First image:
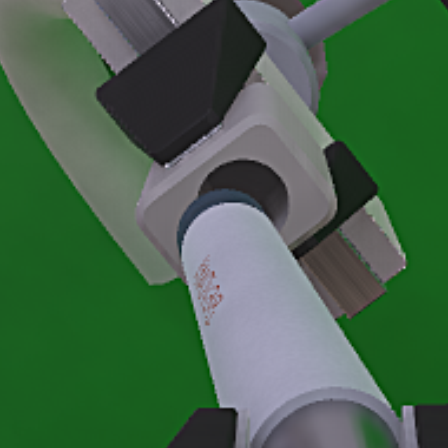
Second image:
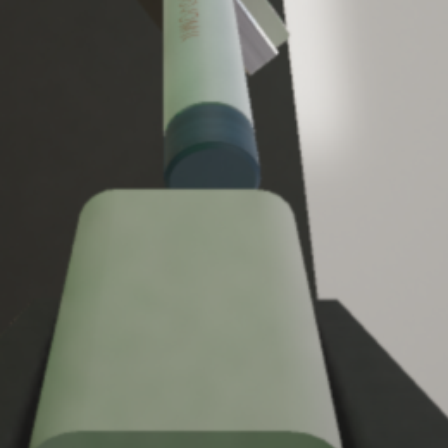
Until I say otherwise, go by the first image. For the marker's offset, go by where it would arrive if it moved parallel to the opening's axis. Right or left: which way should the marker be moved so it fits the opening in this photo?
right

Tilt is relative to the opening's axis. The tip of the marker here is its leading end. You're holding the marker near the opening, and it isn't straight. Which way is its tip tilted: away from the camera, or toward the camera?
away

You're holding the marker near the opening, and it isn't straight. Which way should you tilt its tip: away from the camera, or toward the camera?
toward

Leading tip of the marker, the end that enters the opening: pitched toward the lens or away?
Away

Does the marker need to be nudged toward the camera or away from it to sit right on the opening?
Away from it

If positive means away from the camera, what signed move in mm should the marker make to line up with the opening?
+2.4 mm

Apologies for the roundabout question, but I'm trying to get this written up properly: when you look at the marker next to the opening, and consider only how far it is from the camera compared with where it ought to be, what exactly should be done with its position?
Move it farther from the camera

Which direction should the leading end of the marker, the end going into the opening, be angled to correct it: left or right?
right

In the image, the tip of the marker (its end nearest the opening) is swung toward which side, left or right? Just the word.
left

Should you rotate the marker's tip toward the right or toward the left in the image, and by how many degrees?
Toward the right, 8°
